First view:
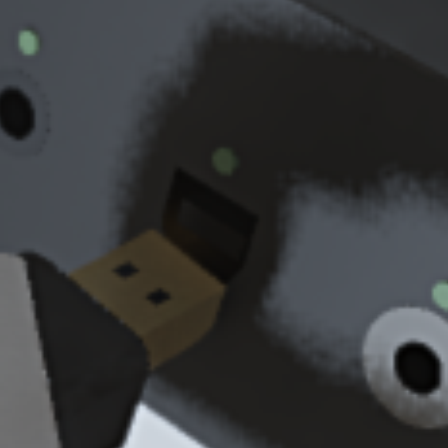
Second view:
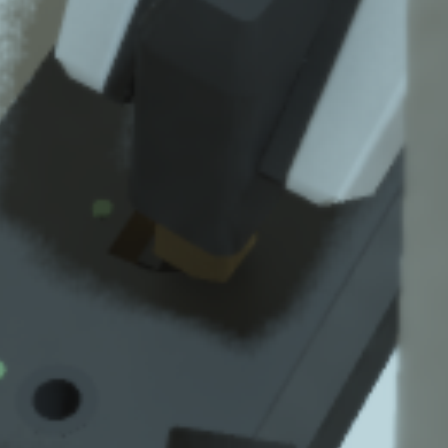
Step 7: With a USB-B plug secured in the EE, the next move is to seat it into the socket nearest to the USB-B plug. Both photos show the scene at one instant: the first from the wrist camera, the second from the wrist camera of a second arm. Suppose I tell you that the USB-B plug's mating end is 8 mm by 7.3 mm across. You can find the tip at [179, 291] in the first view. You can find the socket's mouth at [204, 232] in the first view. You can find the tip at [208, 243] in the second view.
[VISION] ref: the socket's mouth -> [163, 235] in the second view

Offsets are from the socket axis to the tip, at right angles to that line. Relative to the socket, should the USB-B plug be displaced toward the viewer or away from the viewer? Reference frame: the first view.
Toward the viewer

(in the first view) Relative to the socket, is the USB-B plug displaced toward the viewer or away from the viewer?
Away from the viewer

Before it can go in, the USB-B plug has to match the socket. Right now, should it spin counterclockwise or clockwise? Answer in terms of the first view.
counterclockwise

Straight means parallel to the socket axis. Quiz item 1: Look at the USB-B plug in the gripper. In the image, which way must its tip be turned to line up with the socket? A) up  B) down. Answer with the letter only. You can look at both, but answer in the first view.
B

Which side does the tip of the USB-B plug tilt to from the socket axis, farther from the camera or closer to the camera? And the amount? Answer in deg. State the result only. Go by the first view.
6.2° closer

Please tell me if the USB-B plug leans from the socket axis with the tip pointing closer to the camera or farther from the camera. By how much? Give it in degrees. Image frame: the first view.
6.2° closer

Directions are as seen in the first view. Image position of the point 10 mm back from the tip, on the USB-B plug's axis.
[93, 339]

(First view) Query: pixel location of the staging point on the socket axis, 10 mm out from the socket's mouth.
[125, 271]

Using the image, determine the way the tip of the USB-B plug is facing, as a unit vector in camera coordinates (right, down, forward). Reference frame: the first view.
[0.73, -0.42, 0.54]

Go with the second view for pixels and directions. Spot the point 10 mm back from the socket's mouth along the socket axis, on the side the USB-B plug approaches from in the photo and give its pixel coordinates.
[159, 174]

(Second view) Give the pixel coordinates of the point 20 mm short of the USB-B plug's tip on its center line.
[221, 133]

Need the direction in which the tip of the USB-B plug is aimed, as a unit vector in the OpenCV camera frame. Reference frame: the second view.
[-0.10, 0.50, 0.86]

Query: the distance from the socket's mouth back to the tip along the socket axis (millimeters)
1.5

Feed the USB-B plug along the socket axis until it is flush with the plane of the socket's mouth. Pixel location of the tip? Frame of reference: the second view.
[208, 252]

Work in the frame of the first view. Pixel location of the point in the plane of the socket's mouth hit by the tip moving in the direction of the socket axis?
[191, 285]

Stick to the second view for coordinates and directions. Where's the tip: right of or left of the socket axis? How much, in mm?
4.3 mm right

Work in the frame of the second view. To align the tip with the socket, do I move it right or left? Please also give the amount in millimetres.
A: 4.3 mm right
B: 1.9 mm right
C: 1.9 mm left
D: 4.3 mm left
D
